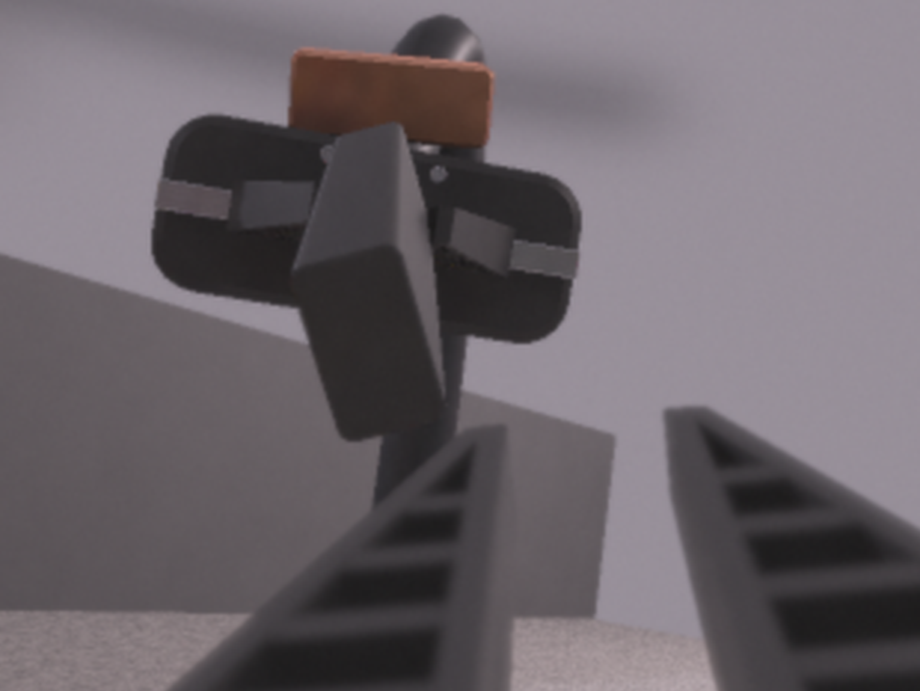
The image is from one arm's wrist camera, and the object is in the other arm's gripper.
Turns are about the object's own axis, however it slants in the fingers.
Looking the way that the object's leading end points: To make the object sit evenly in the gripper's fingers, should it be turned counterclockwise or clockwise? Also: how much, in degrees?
counterclockwise, 25°

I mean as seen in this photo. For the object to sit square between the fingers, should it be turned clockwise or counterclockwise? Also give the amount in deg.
clockwise, 25°
